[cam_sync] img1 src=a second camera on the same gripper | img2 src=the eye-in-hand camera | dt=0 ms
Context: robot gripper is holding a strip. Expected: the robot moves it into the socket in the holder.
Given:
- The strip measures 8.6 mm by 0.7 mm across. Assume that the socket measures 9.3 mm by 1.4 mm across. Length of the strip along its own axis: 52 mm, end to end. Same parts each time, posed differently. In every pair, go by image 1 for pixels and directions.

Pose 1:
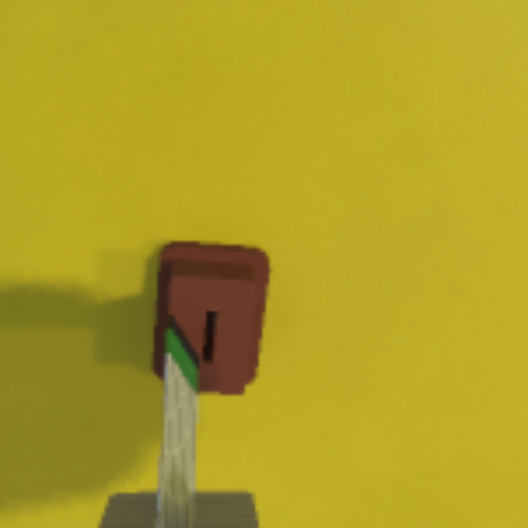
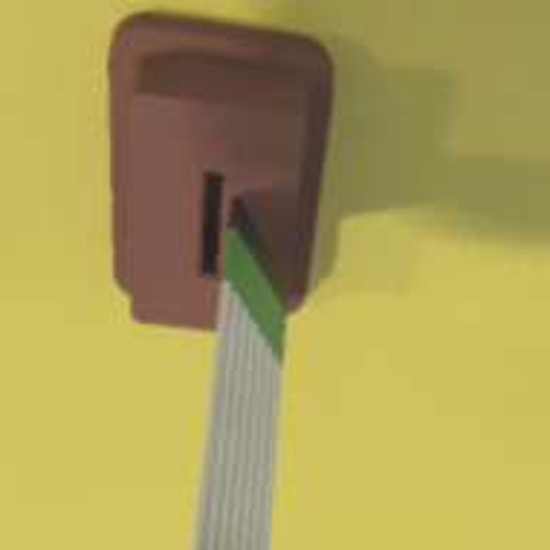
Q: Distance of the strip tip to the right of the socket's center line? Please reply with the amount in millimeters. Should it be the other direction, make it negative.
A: -3.9
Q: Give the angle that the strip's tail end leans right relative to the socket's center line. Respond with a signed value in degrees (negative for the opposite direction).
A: +1
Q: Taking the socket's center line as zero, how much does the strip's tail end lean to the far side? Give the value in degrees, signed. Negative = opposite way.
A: +1
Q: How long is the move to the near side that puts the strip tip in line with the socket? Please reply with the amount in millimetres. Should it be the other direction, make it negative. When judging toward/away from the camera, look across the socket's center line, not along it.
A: -0.5
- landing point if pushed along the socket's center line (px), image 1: [183, 334]
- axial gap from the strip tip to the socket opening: 0.5 mm

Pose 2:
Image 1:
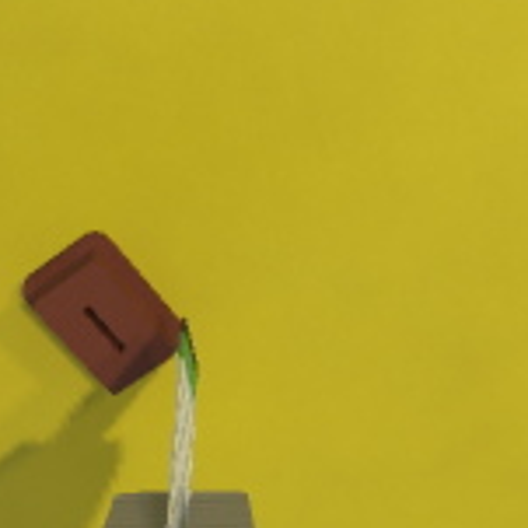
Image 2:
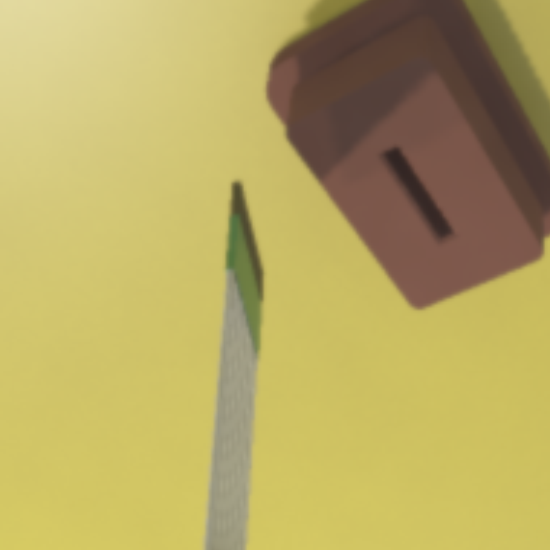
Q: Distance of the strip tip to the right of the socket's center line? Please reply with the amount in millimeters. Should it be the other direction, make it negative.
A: +13.0
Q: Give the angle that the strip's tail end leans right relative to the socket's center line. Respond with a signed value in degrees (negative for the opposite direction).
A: -4
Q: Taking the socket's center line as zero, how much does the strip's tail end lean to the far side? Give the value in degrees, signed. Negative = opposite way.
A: +3
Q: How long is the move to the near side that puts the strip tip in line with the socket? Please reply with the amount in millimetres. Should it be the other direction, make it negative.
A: -1.0
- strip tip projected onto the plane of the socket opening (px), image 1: [188, 324]
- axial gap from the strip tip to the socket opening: 5.1 mm

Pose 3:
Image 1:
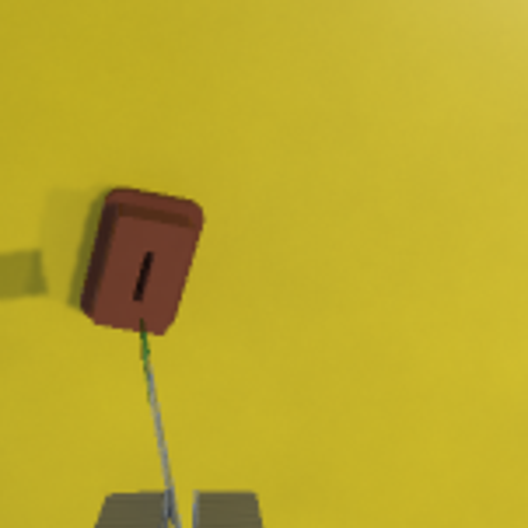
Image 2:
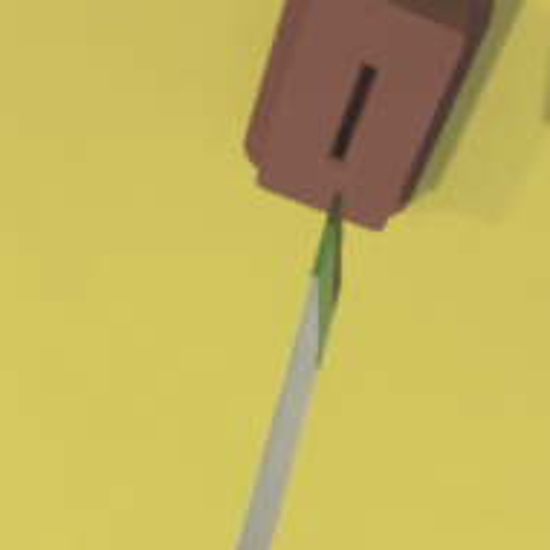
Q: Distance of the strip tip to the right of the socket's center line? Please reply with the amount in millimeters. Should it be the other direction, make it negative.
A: -1.1
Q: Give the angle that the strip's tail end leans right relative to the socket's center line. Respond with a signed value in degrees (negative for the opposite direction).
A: +2
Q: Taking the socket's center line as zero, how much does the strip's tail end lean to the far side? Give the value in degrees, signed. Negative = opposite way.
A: +1
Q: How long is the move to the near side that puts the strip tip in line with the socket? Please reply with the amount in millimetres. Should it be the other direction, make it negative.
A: +0.9
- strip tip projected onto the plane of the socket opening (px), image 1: [136, 283]
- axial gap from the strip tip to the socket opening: 18.0 mm
